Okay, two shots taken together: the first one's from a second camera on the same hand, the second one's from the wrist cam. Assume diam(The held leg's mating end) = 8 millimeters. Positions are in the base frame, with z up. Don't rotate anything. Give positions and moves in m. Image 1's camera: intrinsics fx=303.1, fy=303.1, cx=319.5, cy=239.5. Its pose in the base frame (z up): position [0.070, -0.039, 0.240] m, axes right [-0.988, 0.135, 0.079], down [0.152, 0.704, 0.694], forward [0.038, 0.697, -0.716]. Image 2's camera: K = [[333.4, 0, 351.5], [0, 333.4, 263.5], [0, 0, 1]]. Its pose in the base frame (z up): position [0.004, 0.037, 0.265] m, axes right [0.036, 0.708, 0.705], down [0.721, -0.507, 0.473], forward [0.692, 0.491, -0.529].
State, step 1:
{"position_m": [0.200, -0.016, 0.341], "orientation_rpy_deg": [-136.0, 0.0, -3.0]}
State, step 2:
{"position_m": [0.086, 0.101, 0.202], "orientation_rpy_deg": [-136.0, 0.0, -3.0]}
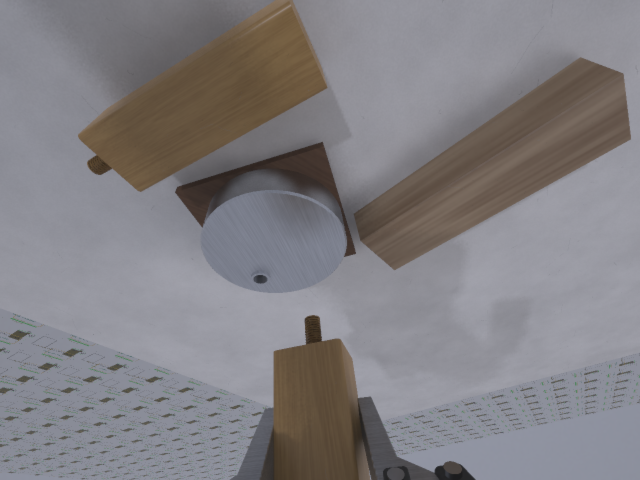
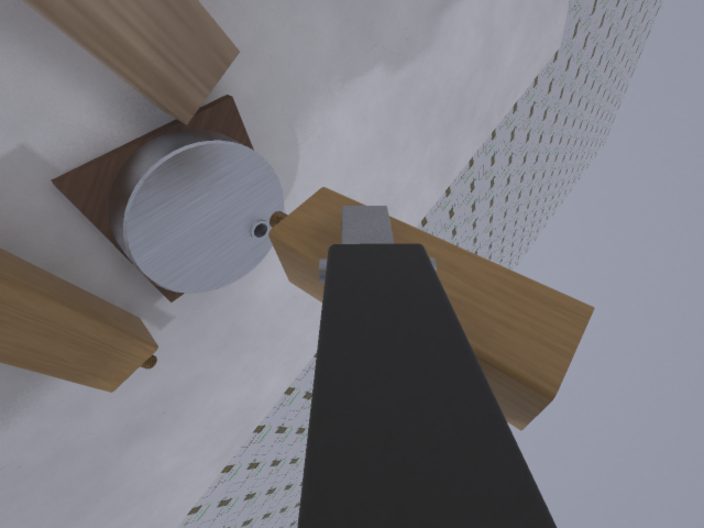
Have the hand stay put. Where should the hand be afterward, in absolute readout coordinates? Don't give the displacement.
[0.086, 0.101, 0.202]

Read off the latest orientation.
[-136.0, 0.0, -3.0]

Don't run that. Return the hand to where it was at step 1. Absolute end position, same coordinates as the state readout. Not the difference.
[0.200, -0.016, 0.341]

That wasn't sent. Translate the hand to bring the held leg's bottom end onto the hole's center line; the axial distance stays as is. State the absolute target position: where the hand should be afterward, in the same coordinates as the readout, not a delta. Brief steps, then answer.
Now at [0.086, 0.101, 0.202]
Move by [0.031, 0.009, 0.000]
x: 0.086 + 0.031 = 0.117
y: 0.101 + 0.009 = 0.110
z: 0.202 + 0.000 = 0.202
Final answer: [0.117, 0.110, 0.202]
